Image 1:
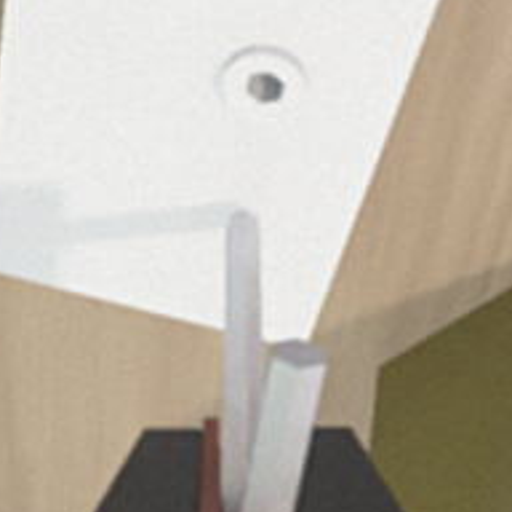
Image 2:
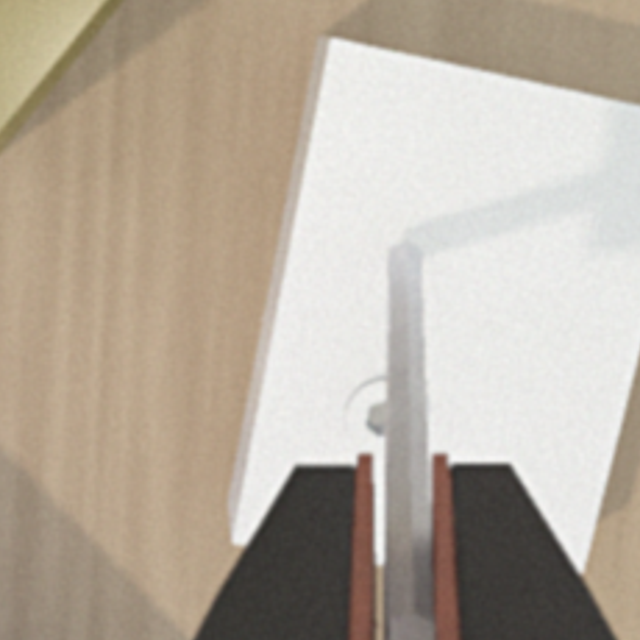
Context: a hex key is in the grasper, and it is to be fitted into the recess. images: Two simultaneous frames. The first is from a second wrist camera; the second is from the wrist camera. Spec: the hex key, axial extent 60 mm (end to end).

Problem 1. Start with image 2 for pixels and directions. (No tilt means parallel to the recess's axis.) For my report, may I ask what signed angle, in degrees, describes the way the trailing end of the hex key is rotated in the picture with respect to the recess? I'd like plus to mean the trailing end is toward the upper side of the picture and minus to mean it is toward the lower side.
-17°

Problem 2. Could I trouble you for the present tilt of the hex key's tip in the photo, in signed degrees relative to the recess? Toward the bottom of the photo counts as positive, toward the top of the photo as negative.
-17°

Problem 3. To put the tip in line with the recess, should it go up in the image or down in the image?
Down
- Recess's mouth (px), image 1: (264, 89)
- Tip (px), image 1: (243, 223)
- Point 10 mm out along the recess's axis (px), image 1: (249, 159)
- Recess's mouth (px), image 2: (384, 419)
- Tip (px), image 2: (404, 255)
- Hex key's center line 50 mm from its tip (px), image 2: (407, 574)
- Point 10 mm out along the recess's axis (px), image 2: (398, 447)
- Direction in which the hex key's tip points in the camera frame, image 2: [-0.01, -0.54, 0.84]
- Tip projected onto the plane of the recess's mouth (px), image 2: (403, 254)
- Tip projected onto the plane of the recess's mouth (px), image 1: (243, 219)

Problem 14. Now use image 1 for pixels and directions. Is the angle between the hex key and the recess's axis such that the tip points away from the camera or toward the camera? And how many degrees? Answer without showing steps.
Away, 18 degrees

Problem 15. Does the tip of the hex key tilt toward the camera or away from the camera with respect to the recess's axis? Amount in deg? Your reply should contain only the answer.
Away, 18 degrees

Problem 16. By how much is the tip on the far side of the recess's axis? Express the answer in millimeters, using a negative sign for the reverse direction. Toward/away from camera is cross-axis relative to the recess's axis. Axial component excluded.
16.9

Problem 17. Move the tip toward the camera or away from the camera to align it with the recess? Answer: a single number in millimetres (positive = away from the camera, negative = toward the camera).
-16.9
